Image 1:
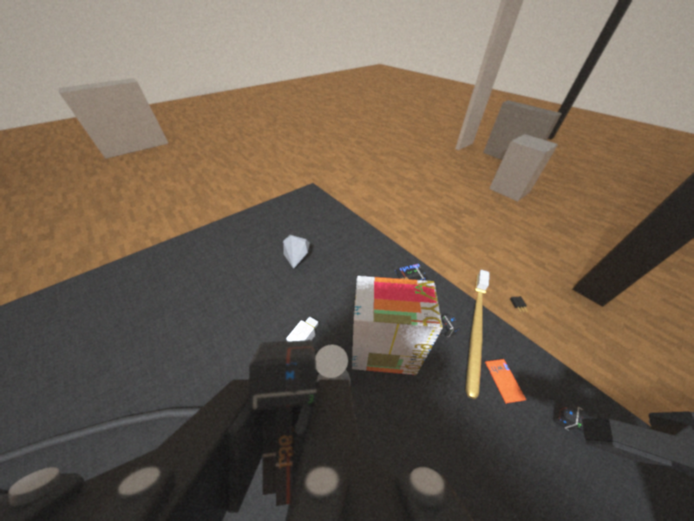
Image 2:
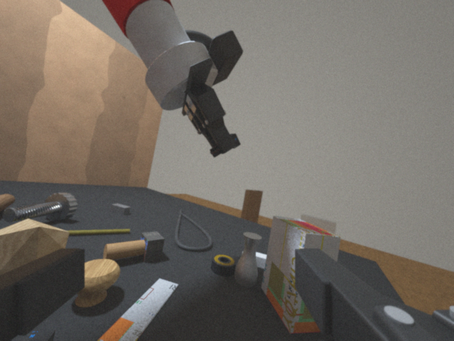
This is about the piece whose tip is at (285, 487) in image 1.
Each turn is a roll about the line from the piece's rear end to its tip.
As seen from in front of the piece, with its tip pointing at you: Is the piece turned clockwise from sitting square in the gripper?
yes

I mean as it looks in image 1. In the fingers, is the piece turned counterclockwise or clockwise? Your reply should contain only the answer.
counterclockwise

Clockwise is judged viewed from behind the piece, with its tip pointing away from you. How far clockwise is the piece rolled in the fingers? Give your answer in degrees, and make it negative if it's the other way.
-10

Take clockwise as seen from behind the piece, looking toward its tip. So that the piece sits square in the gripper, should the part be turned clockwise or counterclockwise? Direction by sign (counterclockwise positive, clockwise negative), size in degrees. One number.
-10
